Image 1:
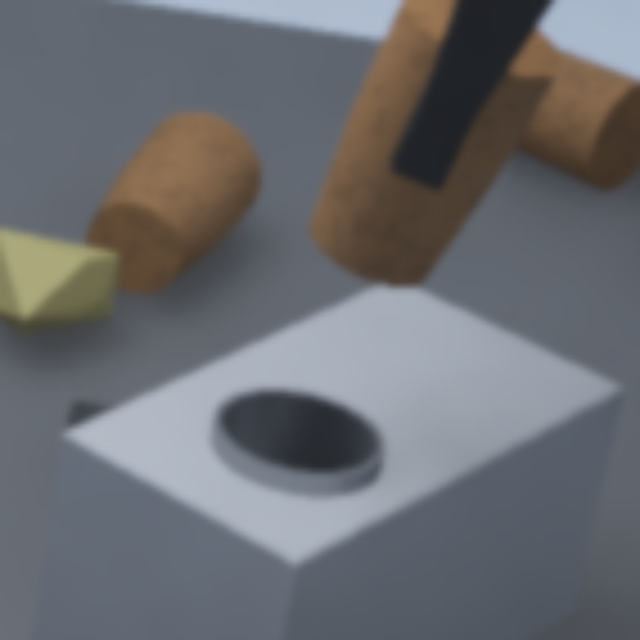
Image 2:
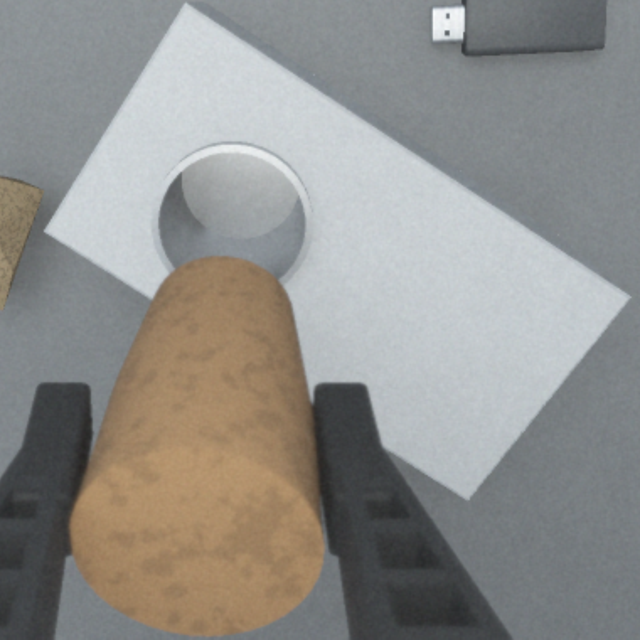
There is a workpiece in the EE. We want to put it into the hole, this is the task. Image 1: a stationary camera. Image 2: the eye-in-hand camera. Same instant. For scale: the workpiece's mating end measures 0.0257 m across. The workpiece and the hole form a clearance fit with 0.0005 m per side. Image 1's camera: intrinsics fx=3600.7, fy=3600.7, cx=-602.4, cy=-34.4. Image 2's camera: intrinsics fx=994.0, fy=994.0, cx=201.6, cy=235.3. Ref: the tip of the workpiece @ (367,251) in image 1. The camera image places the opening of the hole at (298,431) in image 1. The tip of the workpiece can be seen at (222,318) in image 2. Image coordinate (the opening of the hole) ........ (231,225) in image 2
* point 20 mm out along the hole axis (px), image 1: (317,330)
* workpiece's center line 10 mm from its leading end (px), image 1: (392,203)
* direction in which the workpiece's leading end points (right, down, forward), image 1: [-0.29, 0.84, 0.46]
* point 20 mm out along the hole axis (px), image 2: (225,252)
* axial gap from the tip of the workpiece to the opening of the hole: 36.5 mm
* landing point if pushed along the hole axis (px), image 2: (233,255)
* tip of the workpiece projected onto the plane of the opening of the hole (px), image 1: (332,437)
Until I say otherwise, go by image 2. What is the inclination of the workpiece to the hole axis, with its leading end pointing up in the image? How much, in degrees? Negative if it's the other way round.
14.8
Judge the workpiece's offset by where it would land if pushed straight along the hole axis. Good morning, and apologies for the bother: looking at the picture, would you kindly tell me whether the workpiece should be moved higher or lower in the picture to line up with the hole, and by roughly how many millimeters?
Higher, by 5.7 mm
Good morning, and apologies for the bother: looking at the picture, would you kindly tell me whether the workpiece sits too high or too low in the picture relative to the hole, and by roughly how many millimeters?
Too low, by 5.7 mm
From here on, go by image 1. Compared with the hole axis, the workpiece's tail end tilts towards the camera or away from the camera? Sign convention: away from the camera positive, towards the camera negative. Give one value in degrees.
-0.2
